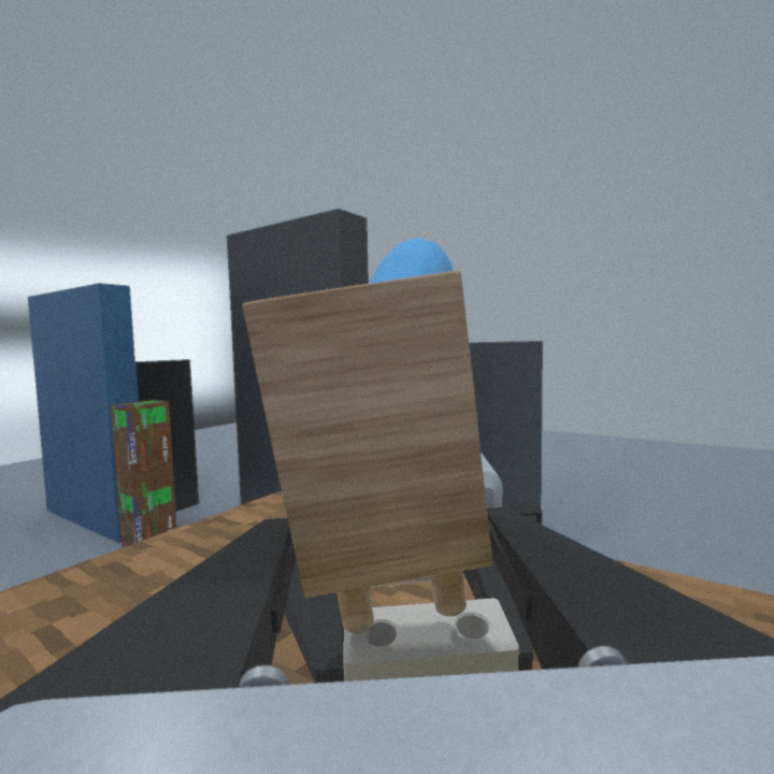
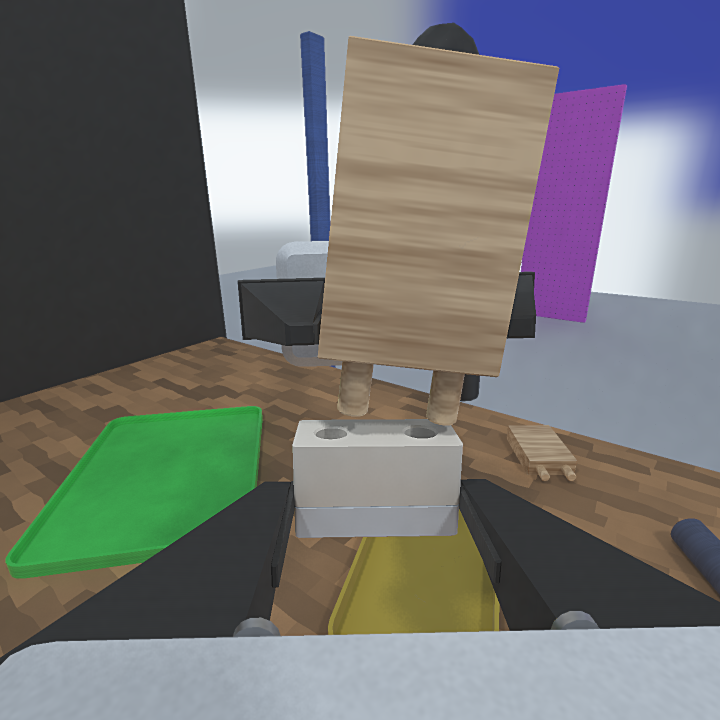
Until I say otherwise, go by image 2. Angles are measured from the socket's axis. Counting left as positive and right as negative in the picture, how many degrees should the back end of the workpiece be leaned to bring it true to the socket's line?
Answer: 6.4°
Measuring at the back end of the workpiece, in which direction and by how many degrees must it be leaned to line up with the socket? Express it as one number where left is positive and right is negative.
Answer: +6.4°
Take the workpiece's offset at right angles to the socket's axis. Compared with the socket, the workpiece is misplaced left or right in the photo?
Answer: Right
